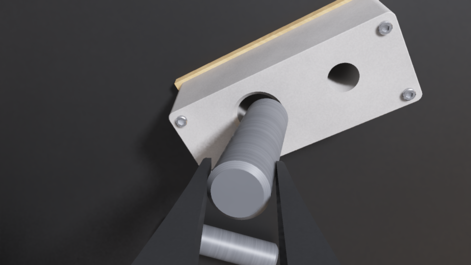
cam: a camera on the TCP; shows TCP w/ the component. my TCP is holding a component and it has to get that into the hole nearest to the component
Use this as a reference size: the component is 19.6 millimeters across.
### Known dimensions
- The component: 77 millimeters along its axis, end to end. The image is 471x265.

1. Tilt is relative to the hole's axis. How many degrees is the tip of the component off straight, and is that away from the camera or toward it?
10°, away from the camera
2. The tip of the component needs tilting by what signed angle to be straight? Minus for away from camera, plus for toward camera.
+10°
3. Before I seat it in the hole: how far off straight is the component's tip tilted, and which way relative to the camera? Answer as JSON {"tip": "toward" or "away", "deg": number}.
{"tip": "away", "deg": 10}
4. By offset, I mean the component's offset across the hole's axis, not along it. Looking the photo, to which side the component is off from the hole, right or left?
Right
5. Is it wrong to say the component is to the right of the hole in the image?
No
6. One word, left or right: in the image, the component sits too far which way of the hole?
right
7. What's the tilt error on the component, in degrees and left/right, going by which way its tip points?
8° right
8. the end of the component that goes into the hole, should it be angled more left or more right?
left
